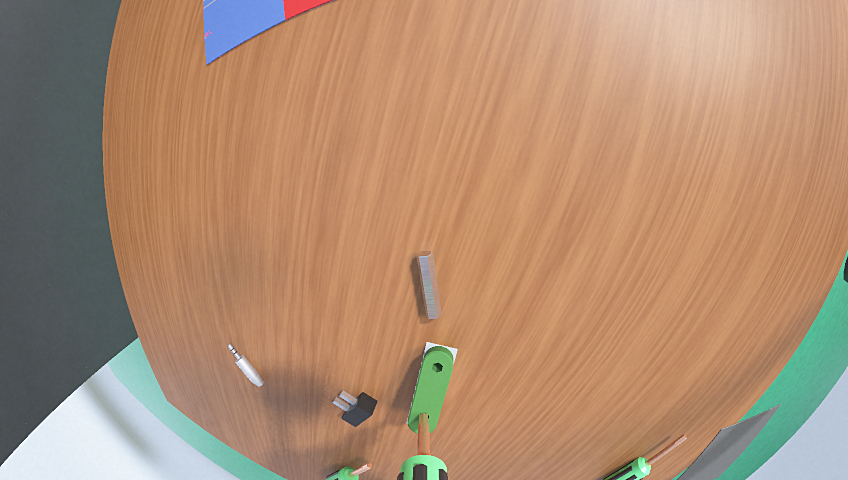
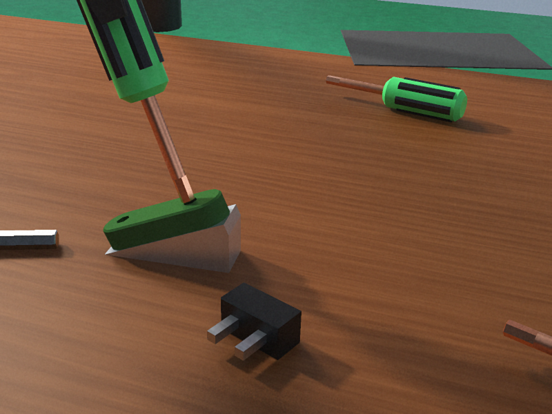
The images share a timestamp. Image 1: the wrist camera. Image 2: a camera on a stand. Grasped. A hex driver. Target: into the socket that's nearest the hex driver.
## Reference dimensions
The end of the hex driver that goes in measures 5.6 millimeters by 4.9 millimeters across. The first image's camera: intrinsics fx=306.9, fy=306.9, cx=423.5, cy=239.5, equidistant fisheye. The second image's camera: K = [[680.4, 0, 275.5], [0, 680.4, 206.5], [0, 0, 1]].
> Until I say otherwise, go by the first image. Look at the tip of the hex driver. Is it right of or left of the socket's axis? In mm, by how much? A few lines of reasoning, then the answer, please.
Leading end at (423, 416), socket at (424, 417)
Gap along the axis ≈ 0.4 mm
Pushed straight in, it lands at (423, 416)
Its miss has a component of 0.5 px left
Scale that way ≈ 1.85 px/mm
Offset = 0.5 / 1.85 = 0.3 mm
Answer: Left, 0.3 mm

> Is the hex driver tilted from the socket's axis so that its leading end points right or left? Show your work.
Leading end at (423, 416)
30 mm back along its center line: (423, 449)
If it were straight, that would be at (416, 448)
The difference has a component of 7.4 px right
At about 2.2 px/mm, that's 7.4 / 2.2 = 3.4 mm
Its back end leans asin(3.4 / 30) = 7° that way, so its leading end points left
Answer: Left

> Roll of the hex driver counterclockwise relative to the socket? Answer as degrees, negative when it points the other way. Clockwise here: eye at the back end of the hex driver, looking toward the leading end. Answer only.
13

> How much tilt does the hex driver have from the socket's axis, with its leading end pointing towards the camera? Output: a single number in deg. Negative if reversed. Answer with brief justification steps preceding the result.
If it were straight, the hex driver would be seen about 32° from end-on
It's seen about 33° from end-on
Its back end leans 33 - 32 = 1° away from the camera, so its leading end points towards the camera
Answer: 1

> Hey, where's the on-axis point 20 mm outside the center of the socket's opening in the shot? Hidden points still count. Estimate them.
(419, 436)

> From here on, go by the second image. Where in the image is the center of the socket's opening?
(190, 201)

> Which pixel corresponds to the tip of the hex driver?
(188, 201)

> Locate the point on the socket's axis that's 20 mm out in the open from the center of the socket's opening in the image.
(168, 155)

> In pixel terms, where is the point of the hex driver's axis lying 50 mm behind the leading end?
(139, 76)

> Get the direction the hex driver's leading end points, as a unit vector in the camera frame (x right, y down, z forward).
[0.33, 0.91, 0.26]

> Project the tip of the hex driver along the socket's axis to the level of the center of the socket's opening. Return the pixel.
(188, 201)
